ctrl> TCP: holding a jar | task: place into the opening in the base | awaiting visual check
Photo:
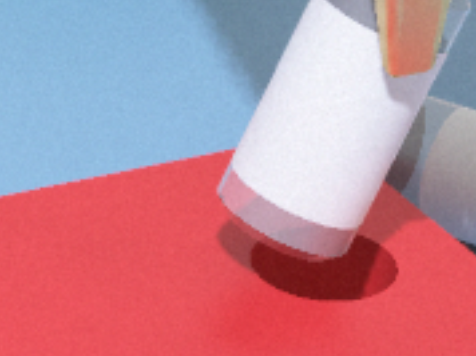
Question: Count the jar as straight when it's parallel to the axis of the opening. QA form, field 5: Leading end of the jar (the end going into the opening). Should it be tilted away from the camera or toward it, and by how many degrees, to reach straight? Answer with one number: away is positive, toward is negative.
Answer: 10°
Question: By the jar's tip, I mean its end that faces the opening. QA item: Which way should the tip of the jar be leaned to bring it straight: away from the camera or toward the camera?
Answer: The tip should be leaned 10° away from the camera.
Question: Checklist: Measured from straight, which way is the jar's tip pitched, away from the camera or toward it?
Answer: The tip is pitched 10° toward the camera.
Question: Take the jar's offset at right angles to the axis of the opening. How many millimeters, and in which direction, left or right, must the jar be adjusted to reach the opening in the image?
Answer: 7.4 mm, right
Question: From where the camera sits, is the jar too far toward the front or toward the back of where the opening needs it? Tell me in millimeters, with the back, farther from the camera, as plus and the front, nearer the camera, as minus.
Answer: -3.8 mm
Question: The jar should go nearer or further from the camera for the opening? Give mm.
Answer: Further, 3.8 mm.
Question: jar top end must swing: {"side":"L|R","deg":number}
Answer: {"side":"L","deg":20}
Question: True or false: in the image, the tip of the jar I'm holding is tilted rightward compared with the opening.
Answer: False
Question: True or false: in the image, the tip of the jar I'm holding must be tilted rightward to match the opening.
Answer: True
